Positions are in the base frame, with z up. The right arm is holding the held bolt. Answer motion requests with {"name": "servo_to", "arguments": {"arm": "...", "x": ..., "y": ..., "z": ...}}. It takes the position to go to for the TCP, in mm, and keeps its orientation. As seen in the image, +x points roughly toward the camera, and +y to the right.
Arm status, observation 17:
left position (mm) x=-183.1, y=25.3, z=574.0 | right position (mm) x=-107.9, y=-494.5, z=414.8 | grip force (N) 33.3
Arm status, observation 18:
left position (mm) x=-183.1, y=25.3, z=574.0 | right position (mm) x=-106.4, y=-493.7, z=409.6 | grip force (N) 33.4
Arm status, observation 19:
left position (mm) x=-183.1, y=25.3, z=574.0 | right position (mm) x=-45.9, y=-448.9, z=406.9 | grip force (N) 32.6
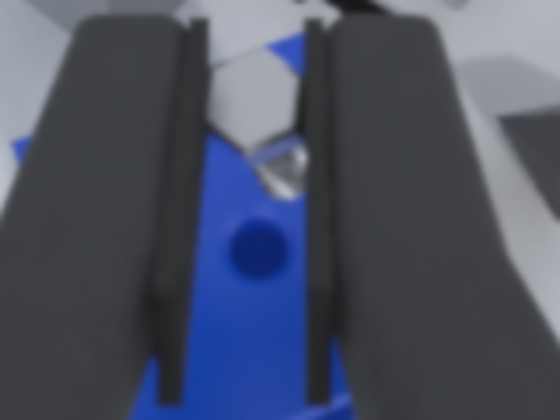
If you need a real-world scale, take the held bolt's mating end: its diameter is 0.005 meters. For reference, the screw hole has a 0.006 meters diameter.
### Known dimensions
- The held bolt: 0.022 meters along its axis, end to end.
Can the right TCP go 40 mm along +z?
{"name": "servo_to", "arguments": {"arm": "right", "x": -45.9, "y": -448.9, "z": 446.9}}
